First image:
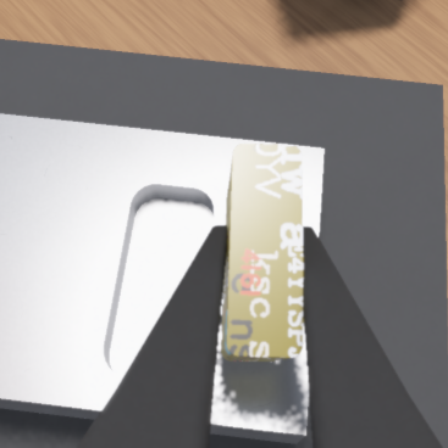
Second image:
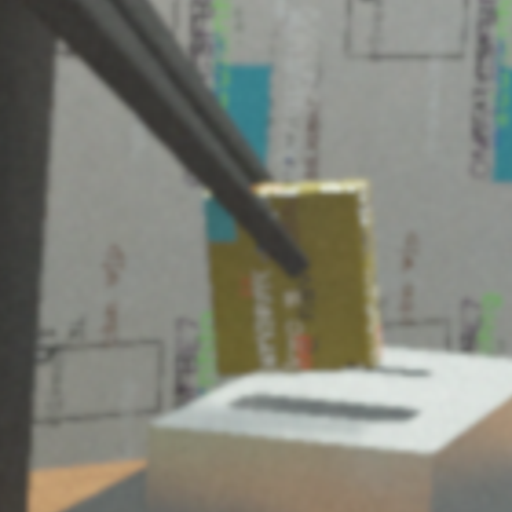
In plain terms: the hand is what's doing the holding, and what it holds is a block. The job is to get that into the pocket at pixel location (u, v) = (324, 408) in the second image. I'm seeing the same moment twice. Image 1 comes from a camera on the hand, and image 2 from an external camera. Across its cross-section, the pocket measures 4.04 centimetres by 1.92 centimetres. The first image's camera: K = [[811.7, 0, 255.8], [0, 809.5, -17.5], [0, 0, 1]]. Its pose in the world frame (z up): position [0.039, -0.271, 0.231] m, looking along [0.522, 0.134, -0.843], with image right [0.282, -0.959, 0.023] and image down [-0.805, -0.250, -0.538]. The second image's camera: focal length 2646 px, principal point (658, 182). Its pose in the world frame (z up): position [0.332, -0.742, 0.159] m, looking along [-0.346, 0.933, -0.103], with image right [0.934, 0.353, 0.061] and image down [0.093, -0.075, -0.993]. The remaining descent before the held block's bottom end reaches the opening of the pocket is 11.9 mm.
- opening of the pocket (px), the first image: (161, 276)
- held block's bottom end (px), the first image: (252, 271)
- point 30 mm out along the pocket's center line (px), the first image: (148, 238)
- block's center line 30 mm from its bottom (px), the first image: (263, 251)
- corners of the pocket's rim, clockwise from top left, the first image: (134, 181), (217, 190), (191, 384), (97, 373)
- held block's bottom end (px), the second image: (300, 368)
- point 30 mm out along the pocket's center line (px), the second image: (331, 269)
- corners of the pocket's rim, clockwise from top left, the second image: (219, 407), (248, 391), (427, 409), (403, 425)
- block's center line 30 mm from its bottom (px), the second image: (289, 224)
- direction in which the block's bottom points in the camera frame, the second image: [0.06, 0.99, 0.13]
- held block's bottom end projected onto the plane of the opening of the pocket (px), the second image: (297, 424)
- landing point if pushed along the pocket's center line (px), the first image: (251, 284)
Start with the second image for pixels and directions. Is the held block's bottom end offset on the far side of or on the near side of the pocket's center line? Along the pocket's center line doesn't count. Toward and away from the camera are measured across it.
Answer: near side
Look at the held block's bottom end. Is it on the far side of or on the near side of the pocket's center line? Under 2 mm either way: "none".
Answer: near side
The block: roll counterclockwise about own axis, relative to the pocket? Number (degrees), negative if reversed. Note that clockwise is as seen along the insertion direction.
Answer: 5
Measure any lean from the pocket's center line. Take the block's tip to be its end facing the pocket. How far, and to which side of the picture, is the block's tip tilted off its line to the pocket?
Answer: 7° to the right
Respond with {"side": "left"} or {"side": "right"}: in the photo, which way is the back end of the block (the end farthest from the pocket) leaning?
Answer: {"side": "left"}
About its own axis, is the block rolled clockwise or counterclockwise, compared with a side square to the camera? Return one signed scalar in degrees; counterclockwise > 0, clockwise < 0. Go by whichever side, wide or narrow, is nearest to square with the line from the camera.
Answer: -14
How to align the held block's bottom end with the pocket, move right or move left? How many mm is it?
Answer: right, 5.4 mm
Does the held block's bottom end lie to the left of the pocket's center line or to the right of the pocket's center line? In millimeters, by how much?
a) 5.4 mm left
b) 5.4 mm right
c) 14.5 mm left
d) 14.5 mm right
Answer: a
